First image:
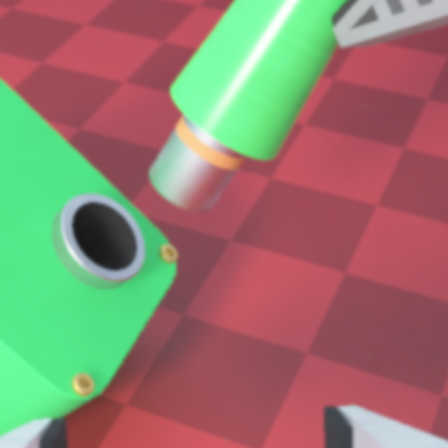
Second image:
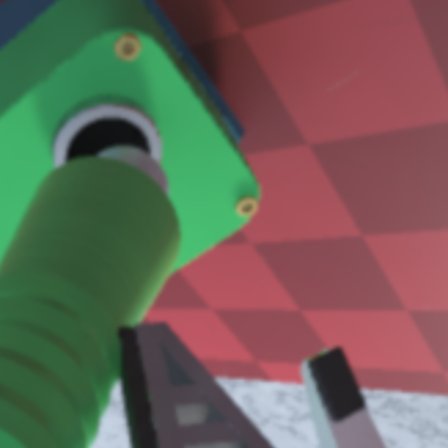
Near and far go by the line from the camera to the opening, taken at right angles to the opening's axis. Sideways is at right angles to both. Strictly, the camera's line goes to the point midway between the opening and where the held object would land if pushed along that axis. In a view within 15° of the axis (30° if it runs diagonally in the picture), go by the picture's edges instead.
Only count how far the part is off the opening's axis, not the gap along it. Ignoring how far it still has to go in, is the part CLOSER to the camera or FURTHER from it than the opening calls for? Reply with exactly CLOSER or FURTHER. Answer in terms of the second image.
CLOSER

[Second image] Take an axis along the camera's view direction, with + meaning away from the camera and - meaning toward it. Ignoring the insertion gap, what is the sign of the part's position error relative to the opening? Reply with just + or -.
-

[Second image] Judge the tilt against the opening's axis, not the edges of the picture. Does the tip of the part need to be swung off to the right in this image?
No.

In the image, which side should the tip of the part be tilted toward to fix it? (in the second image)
Left

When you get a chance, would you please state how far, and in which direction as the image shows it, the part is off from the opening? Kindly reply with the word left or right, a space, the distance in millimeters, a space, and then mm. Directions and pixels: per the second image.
right 2 mm

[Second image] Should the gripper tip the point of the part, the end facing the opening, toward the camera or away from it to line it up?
Toward the camera
